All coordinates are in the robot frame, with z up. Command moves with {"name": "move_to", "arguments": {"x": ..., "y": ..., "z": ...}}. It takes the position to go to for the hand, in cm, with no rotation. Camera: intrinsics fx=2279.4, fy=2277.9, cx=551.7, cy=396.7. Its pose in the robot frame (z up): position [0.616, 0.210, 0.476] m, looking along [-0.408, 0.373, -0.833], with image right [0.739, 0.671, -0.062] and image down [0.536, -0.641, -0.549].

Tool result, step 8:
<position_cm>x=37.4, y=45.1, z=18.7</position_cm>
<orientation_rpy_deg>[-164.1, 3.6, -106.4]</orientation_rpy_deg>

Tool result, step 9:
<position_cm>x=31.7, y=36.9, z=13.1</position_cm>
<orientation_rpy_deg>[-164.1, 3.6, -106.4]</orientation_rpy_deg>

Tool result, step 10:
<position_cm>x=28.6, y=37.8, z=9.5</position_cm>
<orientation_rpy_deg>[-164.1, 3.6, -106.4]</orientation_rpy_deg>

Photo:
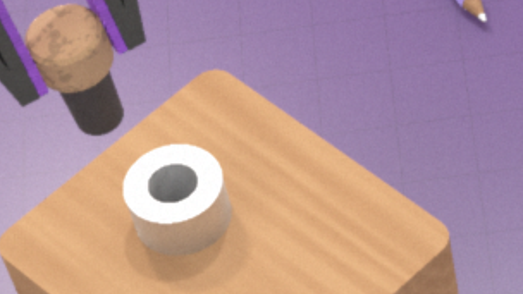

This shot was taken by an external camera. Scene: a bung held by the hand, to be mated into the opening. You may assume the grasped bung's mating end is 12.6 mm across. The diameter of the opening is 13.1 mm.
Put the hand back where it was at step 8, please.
{"name": "move_to", "arguments": {"x": 37.4, "y": 45.1, "z": 18.7}}

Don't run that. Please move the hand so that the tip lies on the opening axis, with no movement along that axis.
{"name": "move_to", "arguments": {"x": 28.6, "y": 39.1, "z": 9.5}}
